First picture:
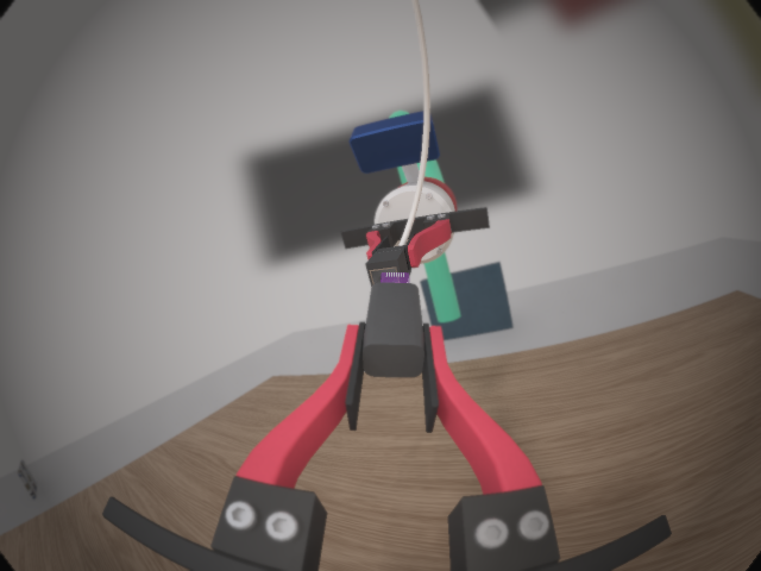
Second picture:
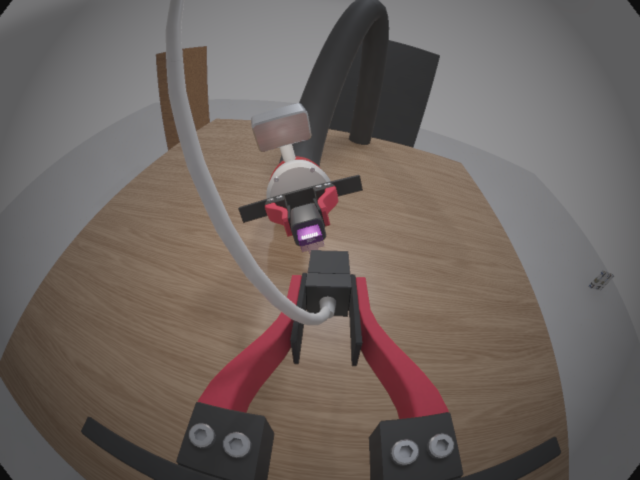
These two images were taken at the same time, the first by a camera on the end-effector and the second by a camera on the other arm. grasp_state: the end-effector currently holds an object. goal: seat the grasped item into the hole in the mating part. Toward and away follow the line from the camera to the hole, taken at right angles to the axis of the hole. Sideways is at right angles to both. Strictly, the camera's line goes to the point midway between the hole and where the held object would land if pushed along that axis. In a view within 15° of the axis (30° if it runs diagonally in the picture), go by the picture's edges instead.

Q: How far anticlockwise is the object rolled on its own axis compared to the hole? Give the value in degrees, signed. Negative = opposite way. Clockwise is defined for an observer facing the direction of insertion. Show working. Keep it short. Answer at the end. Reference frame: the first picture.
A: Across its tip, its midline runs from (381, 278) to (408, 279)
Matched to the hole, that would run from (381, 281) to (408, 276)
So it's rolled about 14° clockwise
Final answer: -14
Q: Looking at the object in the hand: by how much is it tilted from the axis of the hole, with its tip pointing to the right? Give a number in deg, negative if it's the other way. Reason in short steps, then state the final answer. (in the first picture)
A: Tip at (395, 279)
30 mm back along its center line: (394, 321)
If it were straight, that would be at (376, 314)
The difference has a component of 19.1 px to the right
At about 2.95 px/mm, that's 19.1 / 2.95 = 6.5 mm
Its back end leans asin(6.5 / 30) = 13° that way, so its tip points to the left
Final answer: -13
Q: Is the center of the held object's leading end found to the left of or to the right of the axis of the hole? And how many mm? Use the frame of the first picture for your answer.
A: Right, 4.7 mm
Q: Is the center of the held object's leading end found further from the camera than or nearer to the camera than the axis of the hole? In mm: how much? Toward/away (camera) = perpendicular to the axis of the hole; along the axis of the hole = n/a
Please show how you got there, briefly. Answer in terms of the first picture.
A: The first picture: tip at (395, 279), hole at (384, 276)
The second picture: tip at (311, 243), hole at (329, 265)
Let g be the gap along the axis, d the offset away from the first picture's camera, and s the offset to the right in the first picture
s ≈ 4.7 mm
In the first picture it looks -1.5 mm out along the axis: 0.46 g + 0.89 d - 0.03 s = -1.5
In the second picture it looks 10.2 mm out along the axis: 0.58 g - 0.63 d - 0.52 s = 10.2
Solving: g = 12.9 mm, d = -8.2 mm
Final answer: Nearer, 8.2 mm
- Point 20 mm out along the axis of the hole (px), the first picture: (373, 295)
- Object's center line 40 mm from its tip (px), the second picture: (305, 219)
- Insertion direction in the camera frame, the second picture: [-0.05, 0.49, -0.87]
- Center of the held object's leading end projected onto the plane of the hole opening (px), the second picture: (309, 258)
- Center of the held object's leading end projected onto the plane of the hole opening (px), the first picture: (400, 268)
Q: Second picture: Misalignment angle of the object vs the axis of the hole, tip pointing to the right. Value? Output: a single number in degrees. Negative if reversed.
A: 10
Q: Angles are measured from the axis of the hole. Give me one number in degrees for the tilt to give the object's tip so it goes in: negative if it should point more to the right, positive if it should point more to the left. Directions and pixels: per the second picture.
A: +10°
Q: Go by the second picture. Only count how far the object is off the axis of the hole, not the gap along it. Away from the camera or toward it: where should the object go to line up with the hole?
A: Away from it
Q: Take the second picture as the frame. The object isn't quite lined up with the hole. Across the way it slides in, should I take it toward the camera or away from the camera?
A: away
